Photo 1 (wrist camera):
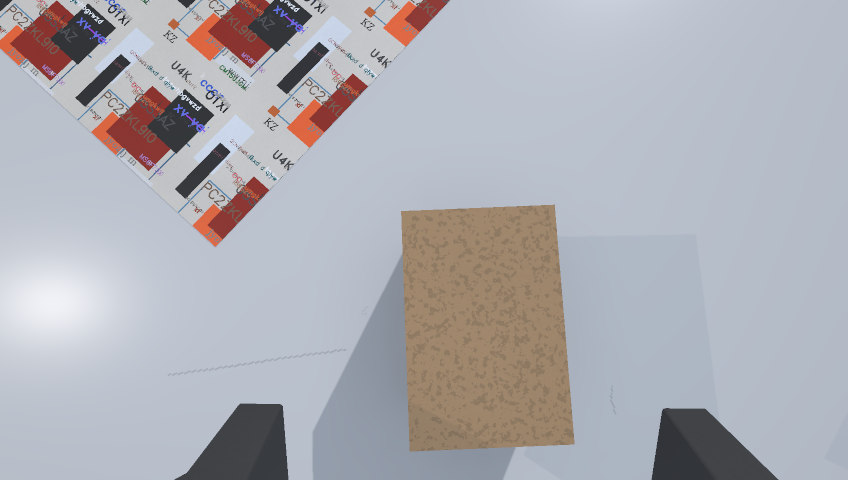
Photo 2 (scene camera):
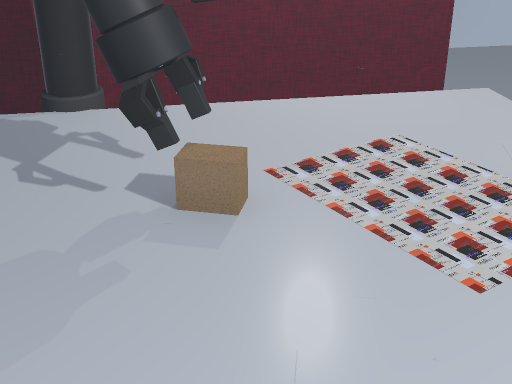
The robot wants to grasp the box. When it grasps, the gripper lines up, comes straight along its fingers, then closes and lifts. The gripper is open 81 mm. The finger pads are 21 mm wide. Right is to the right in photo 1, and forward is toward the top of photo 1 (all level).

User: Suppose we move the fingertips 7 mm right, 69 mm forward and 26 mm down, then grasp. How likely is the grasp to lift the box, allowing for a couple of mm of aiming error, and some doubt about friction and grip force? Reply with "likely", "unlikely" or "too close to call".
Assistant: too close to call
